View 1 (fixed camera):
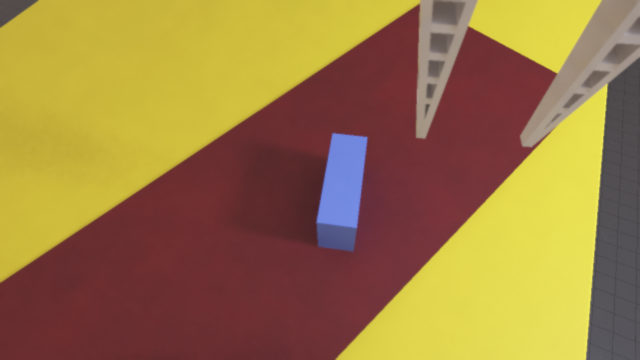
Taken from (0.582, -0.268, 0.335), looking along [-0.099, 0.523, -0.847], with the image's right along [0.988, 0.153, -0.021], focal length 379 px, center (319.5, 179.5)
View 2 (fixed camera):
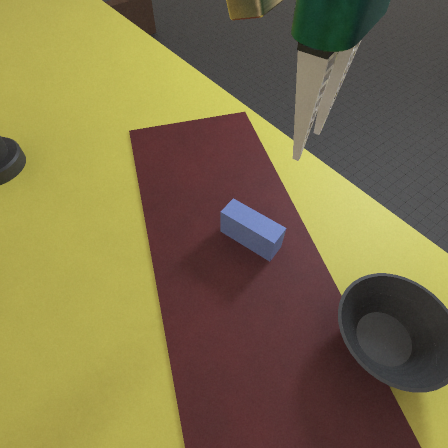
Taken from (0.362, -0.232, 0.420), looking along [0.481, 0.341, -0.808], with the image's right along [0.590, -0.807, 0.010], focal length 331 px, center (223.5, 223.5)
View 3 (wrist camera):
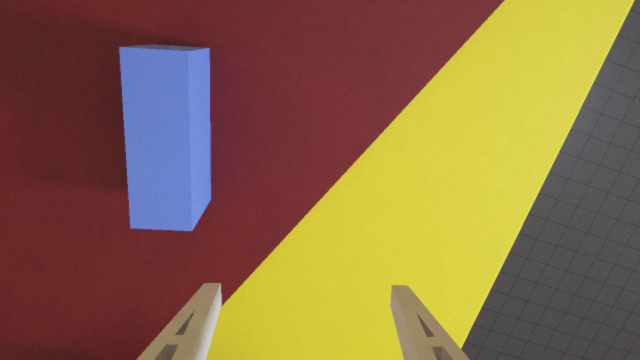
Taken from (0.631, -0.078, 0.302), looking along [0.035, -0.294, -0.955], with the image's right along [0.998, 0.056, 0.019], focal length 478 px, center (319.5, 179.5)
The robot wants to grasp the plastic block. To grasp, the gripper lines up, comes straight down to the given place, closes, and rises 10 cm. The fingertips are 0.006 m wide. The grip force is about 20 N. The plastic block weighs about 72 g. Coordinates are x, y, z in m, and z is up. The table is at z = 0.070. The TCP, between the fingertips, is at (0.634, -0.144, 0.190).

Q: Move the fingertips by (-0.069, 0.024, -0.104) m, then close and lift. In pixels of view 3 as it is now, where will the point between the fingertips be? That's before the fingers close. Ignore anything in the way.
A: (159, 120)

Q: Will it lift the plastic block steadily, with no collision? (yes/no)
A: yes

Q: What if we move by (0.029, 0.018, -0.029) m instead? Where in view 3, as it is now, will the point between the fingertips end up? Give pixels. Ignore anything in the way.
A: (402, 198)

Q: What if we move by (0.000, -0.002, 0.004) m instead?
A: (305, 308)

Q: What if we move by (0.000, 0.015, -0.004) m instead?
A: (309, 234)

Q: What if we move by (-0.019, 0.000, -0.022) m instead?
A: (245, 255)

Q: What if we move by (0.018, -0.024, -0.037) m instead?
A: (353, 300)

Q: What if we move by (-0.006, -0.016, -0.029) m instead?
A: (286, 291)

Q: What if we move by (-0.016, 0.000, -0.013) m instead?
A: (252, 268)

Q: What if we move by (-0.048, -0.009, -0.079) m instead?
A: (193, 212)
